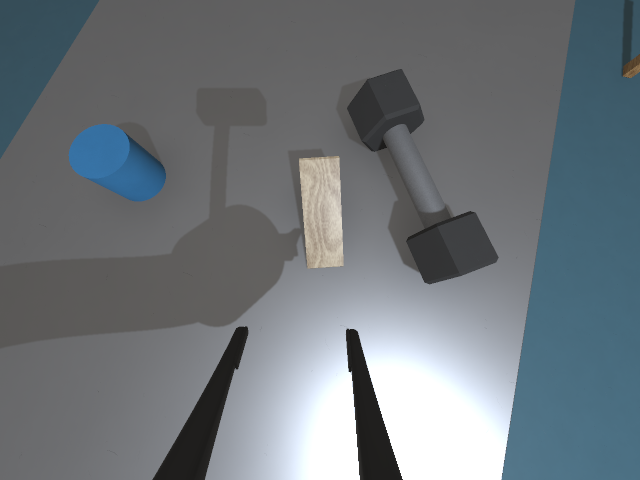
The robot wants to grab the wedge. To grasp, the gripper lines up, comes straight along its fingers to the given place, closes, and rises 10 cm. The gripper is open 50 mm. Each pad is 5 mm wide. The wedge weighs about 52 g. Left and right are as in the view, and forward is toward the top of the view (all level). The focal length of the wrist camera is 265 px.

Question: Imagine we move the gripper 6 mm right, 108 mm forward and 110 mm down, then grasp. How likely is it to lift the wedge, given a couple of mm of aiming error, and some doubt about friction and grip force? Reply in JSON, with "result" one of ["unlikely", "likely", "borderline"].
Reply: {"result": "borderline"}
